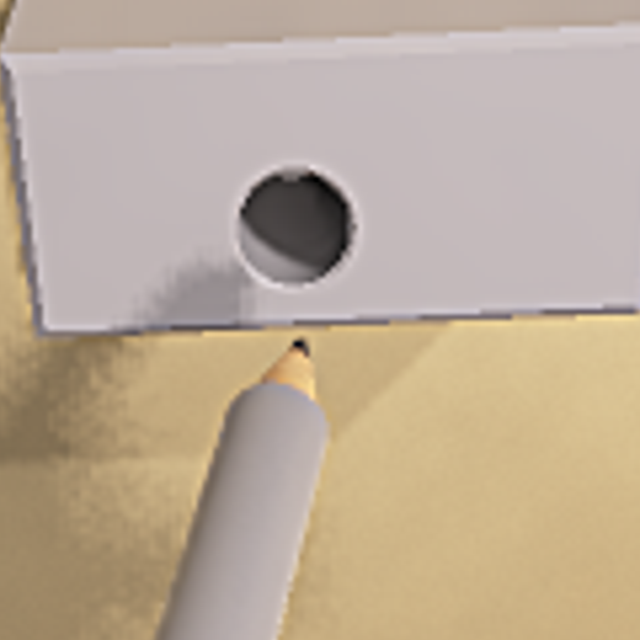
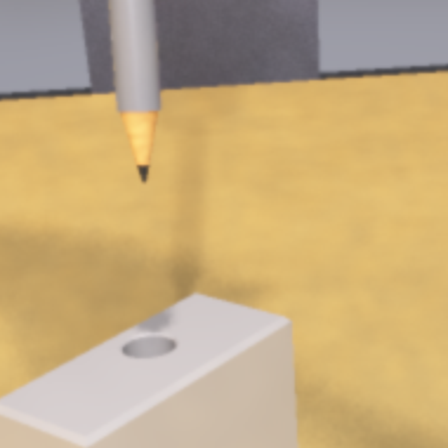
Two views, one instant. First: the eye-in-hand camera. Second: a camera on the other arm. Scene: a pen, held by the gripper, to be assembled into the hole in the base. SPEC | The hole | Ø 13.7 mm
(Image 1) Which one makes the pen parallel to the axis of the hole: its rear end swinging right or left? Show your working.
Leading end at (301, 342)
30 mm back along its center line: (251, 516)
If it were straight, that would be at (306, 486)
The difference has a component of 57.2 px left
At about 11.07 px/mm, that's 57.2 / 11.07 = 5.2 mm
Its rear end leans asin(5.2 / 30) = 10° that way, so its leading end points right
=> right

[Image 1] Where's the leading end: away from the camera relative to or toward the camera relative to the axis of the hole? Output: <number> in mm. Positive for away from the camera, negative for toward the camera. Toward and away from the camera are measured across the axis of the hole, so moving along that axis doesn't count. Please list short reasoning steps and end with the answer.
Image 1: leading end at (301, 342), hole at (294, 231)
Image 2: leading end at (144, 182), hole at (148, 345)
Let g be the gap along the axis, d the offset away from image 1's camera, and s the offset to the right in image 1
s ≈ 0.4 mm
In image 1 it looks 10.5 mm out along the axis: 0.36 g + 0.93 d = 10.5
In image 2 it looks 37.5 mm out along the axis: 0.9 g + 0.3 d - 0.3 s = 37.5
Solving: g = 43.7 mm, d = -5.6 mm
=> -5.6

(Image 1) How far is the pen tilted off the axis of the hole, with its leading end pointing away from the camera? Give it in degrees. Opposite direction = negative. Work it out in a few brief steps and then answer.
Leading end at (301, 342)
30 mm back along its center line: (251, 516)
If it were straight, that would be at (306, 486)
The difference has a component of 31.2 px away from the camera
At about 10.02 px/mm, that's 31.2 / 10.02 = 3.1 mm
Its rear end leans asin(3.1 / 30) = 6° that way, so its leading end points toward the camera
=> -6

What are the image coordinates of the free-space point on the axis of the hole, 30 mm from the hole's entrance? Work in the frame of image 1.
(297, 338)

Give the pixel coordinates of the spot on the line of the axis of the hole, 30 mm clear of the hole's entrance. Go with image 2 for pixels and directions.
(134, 232)

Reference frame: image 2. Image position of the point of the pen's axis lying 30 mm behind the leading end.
(134, 44)

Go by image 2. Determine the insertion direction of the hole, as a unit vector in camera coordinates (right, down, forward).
[0.05, 0.84, 0.53]

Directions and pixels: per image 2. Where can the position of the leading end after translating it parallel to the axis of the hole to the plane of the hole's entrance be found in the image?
(163, 350)

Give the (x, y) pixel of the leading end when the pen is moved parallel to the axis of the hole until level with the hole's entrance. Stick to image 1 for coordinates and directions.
(295, 184)
